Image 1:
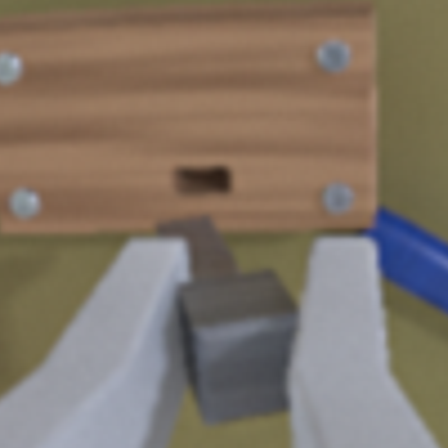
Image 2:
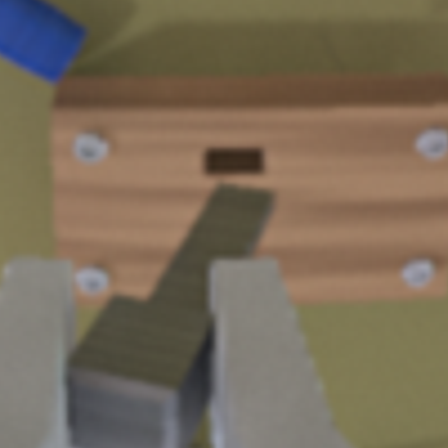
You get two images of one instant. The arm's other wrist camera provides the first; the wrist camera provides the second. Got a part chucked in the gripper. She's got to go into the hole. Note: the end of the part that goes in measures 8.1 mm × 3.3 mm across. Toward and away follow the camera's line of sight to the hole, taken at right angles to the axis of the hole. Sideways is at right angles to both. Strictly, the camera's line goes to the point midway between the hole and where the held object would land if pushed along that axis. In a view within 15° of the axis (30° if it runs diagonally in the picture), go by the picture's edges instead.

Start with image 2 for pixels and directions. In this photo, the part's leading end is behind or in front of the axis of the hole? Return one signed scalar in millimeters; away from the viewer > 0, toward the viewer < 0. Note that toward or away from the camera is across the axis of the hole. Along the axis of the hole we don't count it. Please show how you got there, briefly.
Image 2: tip at [246, 195], hole at [236, 162]
Image 1: tip at [183, 229], hole at [201, 181]
Let g be the gap along the axis, d the offset away from image 2's camera, and s the offset to the right in image 2
s ≈ 0.5 mm
In image 2 it looks 4.7 mm out along the axis: 0.44 g + 0.9 d = 4.7
In image 1 it looks 7.2 mm out along the axis: 0.4 g - 0.69 d + 0.6 s = 7.2
Solving: g = 14.2 mm, d = -1.7 mm
Answer: -1.7
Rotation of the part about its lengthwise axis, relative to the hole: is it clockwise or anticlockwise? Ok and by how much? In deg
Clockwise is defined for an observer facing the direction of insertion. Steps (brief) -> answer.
Across its tip, its midline runs from [217, 191] to [275, 200]
Matched to the hole, that would run from [217, 191] to [275, 200]
So it's rolled about 0°
Answer: 0 degrees
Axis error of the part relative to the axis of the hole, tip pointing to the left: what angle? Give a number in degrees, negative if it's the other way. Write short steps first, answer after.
Tip at [246, 195]
30 mm back along its center line: [173, 328]
If it were straight, that would be at [271, 323]
The difference has a component of 97.6 px to the left
At about 9.35 px/mm, that's 97.6 / 9.35 = 10.4 mm
Its tail end leans asin(10.4 / 30) = 20° that way, so its tip points to the right
Answer: -20
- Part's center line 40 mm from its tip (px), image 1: [240, 346]
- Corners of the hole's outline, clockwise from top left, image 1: [171, 168], [229, 167], [231, 194], [173, 195]
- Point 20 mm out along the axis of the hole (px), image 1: [175, 233]
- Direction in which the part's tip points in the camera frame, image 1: [-0.34, -0.39, 0.85]
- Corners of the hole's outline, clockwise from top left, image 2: [204, 148], [268, 148], [266, 175], [204, 176]
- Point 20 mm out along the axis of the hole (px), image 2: [248, 228]
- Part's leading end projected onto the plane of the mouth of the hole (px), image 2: [237, 150]
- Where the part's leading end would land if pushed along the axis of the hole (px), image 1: [201, 192]
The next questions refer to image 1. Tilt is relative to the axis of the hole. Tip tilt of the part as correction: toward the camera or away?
As correction, the tip should be tilted 13° toward the camera.
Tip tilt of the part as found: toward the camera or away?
As found, the tip is tilted 13° away from the camera.
